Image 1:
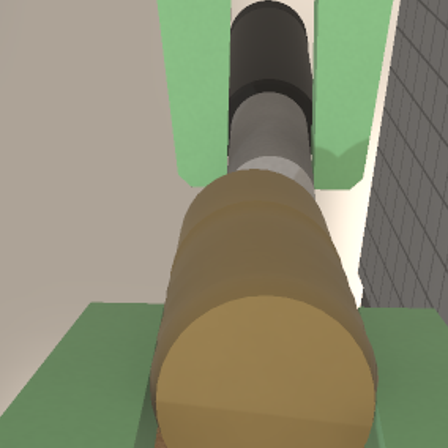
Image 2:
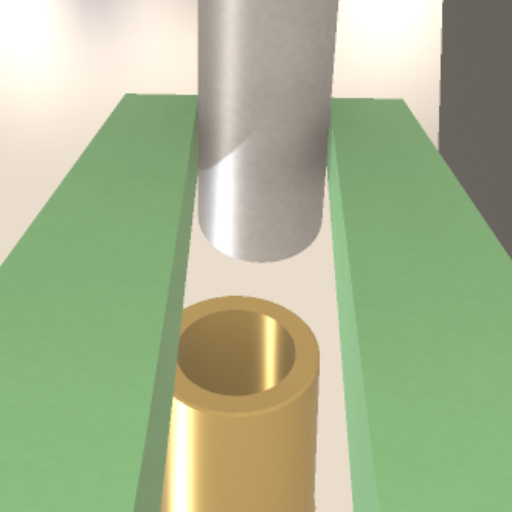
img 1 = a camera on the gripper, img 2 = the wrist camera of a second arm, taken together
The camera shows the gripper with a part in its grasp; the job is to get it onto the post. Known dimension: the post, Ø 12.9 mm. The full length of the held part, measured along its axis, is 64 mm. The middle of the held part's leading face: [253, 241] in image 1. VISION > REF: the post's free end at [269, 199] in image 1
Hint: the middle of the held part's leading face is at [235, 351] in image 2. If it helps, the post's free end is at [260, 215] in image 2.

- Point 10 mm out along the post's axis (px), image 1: [270, 222]
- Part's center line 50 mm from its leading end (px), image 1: [261, 354]
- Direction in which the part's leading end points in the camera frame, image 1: [0.02, -0.14, 0.99]
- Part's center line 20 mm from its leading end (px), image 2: [235, 478]
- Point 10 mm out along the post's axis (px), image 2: [257, 280]
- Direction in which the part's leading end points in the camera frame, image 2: [0.00, -0.89, -0.45]
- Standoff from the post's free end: 0.021 m
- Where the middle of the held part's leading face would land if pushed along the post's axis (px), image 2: [239, 221]
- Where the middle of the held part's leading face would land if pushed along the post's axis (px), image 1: [255, 192]
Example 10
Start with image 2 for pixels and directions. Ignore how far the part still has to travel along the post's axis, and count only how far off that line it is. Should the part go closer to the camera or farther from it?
Farther
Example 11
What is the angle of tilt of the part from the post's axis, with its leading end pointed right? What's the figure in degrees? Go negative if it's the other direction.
-1
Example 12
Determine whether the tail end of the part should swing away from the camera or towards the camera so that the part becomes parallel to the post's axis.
Away
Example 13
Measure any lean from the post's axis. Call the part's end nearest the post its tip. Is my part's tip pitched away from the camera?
Yes.
